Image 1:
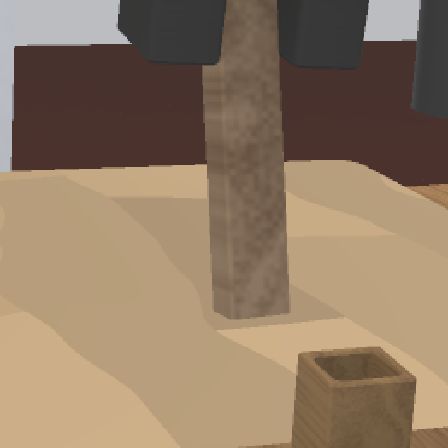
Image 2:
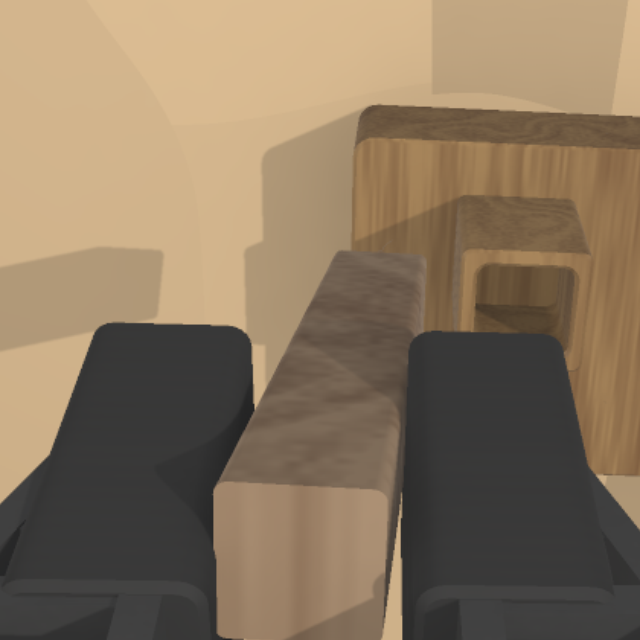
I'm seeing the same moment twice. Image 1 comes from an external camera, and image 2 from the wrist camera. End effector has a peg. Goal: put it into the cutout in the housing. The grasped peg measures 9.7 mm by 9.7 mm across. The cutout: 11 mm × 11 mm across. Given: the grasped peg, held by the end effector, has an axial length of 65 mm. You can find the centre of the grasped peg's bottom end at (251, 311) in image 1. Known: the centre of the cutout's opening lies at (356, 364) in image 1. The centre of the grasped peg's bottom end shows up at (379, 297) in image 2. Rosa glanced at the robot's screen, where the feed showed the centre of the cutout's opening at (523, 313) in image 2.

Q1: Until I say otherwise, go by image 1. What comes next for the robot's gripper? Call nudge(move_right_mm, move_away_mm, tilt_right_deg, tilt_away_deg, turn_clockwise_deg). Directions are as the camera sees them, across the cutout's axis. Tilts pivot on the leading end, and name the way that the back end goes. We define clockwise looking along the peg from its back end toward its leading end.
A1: nudge(16.9, 1.8, 6, -9, 0)
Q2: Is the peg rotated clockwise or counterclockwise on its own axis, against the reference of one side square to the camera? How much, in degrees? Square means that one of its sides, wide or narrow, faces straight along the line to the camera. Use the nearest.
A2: counterclockwise, 19°
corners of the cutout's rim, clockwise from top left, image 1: (310, 354), (374, 349), (402, 374), (337, 380)
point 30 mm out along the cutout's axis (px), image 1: (370, 180)
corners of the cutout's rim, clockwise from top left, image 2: (478, 266), (576, 270), (566, 358), (471, 355)
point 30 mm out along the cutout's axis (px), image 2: (546, 448)
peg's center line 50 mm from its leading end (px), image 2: (328, 467)
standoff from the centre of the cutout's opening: 8.1 mm
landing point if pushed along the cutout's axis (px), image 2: (381, 268)
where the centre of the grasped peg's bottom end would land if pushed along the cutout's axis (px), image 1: (248, 361)
